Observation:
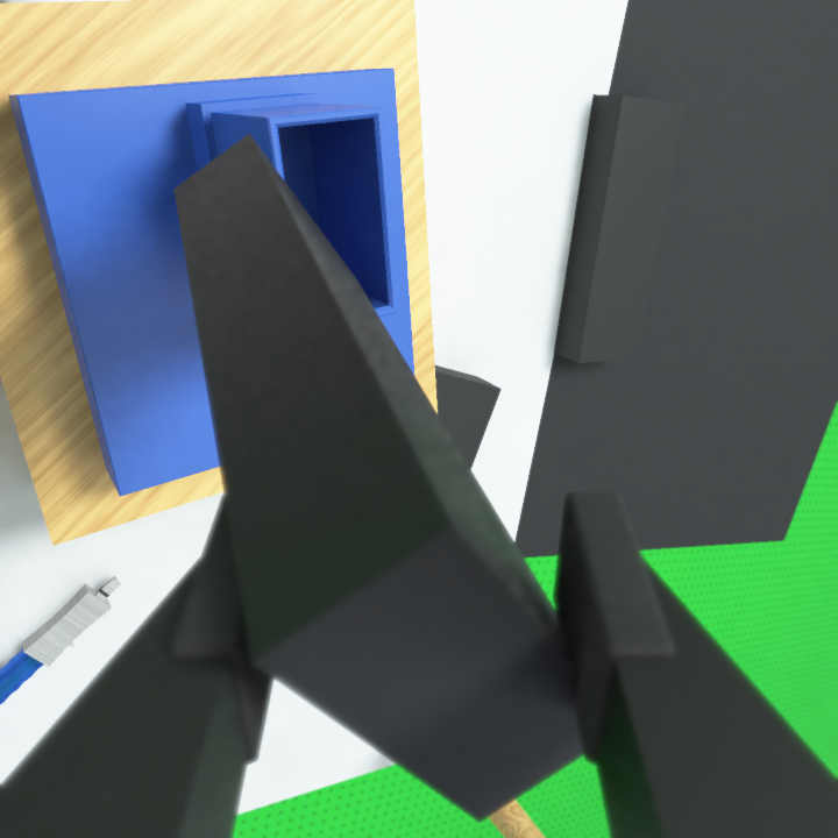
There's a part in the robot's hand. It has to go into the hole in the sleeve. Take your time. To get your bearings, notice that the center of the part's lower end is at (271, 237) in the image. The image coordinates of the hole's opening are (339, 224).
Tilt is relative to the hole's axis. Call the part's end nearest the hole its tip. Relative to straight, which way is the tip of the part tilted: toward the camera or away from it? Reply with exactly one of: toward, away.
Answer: away
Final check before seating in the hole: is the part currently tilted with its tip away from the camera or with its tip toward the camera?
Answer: It is tilted with its tip 8° away from the camera.
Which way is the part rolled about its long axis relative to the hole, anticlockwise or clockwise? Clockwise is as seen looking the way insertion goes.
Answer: Anticlockwise
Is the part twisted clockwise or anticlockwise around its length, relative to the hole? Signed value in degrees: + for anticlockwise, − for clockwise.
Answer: 31
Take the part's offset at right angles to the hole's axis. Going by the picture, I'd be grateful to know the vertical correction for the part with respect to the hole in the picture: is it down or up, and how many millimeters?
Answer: Up, 7.5 mm
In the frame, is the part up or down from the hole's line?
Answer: It's down from the line in the frame.
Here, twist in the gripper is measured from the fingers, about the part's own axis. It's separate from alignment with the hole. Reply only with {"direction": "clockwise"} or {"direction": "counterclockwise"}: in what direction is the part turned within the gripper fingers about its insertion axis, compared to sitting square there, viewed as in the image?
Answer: {"direction": "counterclockwise"}
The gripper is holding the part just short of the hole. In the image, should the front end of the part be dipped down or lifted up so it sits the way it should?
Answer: down
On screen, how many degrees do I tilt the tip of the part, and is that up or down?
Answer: 15°, down
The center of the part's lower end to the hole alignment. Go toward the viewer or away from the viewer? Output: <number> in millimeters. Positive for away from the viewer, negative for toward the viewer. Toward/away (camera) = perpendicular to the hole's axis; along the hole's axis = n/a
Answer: 15.1
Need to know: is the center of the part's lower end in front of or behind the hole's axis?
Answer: In front
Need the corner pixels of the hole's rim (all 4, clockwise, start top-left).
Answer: (279, 127), (375, 117), (390, 306), (304, 325)
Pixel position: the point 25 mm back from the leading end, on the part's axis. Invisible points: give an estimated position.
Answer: (292, 285)
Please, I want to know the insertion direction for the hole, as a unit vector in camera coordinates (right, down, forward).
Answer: [-0.51, -0.33, 0.79]
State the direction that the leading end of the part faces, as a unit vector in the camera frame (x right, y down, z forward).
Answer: [-0.30, -0.53, 0.79]
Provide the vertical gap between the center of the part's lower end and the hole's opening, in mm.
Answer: 3.0
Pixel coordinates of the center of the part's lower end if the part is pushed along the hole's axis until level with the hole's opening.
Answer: (266, 234)
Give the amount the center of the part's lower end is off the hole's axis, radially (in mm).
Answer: 16.8
